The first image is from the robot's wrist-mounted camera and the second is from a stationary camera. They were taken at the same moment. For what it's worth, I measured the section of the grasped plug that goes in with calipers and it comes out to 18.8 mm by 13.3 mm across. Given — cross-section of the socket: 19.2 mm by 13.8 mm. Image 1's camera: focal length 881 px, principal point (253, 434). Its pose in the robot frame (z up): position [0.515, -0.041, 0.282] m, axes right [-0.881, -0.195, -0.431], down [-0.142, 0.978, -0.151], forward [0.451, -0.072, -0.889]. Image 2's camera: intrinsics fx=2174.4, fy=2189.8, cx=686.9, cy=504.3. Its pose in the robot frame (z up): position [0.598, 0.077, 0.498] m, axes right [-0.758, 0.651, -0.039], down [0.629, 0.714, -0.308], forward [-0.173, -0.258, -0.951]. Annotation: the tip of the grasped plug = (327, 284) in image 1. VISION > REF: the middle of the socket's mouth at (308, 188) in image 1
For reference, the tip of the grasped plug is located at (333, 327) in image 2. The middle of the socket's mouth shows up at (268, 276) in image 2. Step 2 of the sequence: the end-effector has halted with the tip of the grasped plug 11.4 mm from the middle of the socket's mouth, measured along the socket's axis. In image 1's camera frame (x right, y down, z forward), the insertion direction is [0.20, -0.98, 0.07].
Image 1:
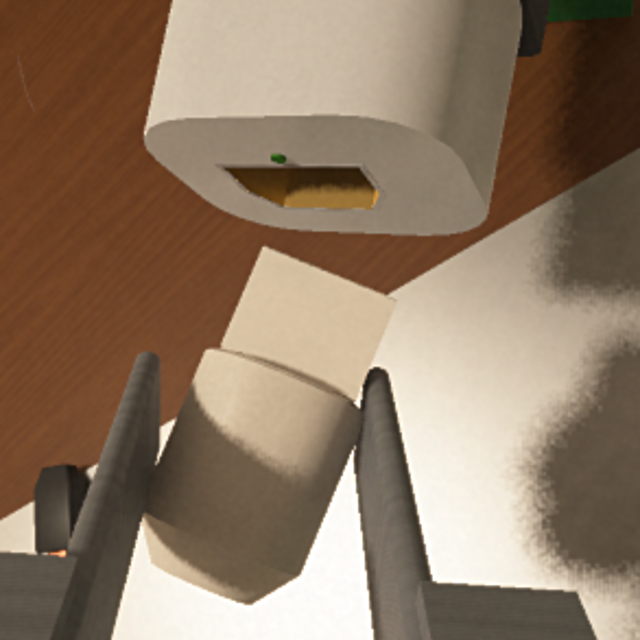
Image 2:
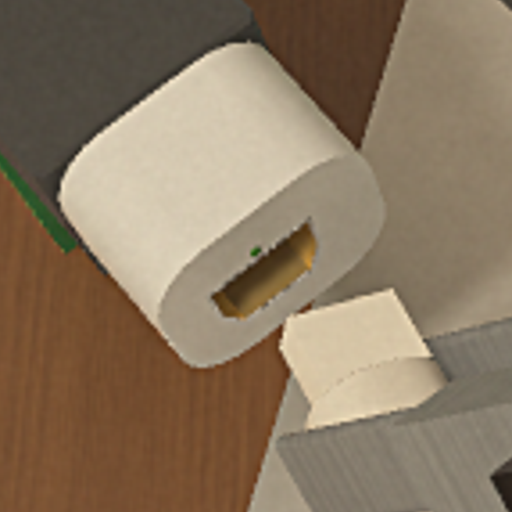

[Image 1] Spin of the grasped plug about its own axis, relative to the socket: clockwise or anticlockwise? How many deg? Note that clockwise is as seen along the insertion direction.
25° clockwise
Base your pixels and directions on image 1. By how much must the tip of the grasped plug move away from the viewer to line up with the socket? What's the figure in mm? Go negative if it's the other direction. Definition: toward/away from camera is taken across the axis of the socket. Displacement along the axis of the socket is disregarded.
-3.7
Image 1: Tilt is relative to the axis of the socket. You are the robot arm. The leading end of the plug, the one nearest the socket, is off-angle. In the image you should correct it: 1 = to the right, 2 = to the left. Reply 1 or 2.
2
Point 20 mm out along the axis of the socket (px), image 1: (279, 333)
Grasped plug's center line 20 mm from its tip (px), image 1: (270, 419)
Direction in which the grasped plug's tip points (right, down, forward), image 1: [0.39, -0.92, 0.06]
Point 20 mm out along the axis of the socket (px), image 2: (344, 363)
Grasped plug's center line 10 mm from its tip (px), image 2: (360, 375)
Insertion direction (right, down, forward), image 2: [-0.65, -0.71, 0.26]
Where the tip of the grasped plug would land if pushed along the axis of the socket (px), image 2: (290, 278)
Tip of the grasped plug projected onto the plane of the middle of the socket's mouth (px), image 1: (343, 204)
